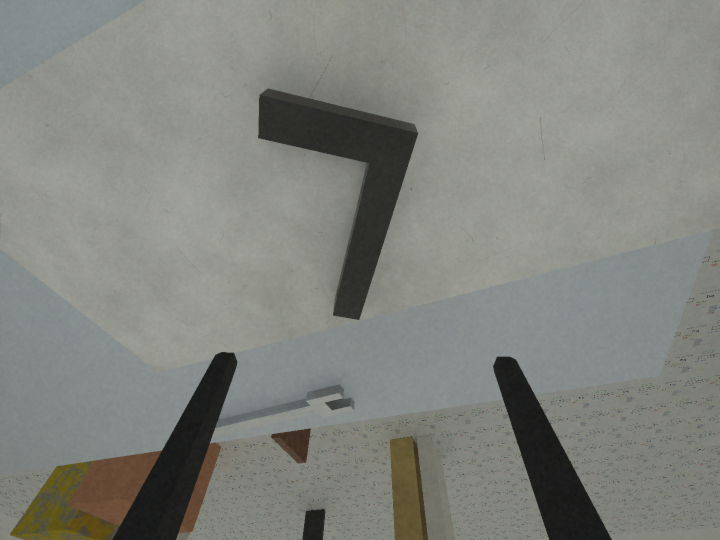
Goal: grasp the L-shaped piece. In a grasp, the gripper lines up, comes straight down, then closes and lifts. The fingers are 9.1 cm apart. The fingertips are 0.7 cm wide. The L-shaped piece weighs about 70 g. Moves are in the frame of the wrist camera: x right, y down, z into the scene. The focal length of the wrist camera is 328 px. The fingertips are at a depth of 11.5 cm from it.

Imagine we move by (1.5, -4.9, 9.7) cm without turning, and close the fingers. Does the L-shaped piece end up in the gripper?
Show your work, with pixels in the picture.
Open fingertips: (315, 242) and (456, 243)
Their height above the table: 2.0 cm
Way in: clear.
Between the pads: nothing. They close 0.2 cm short of it.
Answer: No

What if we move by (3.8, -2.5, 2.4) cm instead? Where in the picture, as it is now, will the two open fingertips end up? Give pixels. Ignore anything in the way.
(346, 283) and (562, 286)

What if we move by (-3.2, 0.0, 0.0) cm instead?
(146, 357) and (404, 361)

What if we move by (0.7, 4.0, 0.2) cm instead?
(257, 466) and (512, 472)

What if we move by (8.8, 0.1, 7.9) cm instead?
(434, 324) and (589, 326)

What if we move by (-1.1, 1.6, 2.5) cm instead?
(231, 378) and (444, 382)

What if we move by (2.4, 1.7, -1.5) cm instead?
(296, 424) and (595, 430)

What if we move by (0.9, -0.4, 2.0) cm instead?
(275, 334) and (495, 337)

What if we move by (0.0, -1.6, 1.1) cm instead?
(246, 307) and (483, 310)
